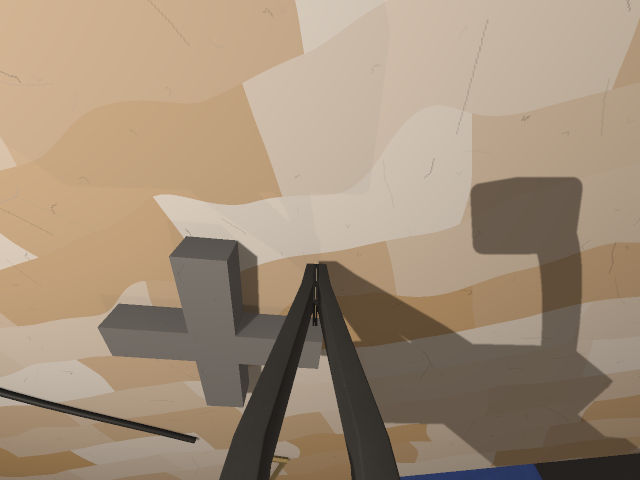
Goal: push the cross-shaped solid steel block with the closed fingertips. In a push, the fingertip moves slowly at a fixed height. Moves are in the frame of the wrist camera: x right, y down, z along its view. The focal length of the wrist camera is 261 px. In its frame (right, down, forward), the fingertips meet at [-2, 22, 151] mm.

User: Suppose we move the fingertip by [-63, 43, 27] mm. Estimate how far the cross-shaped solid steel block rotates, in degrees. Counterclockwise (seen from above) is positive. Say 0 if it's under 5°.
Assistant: 0

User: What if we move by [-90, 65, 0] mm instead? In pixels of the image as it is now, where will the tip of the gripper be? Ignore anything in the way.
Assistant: [160, 389]

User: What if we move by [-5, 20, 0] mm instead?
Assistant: [307, 311]

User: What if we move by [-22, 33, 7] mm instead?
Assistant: [280, 329]
